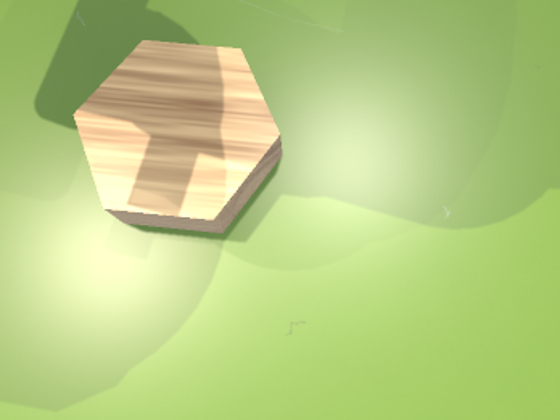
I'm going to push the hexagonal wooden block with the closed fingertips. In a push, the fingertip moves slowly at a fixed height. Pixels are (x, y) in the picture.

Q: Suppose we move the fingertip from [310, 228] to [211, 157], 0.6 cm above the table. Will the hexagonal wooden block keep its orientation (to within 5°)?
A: Yes
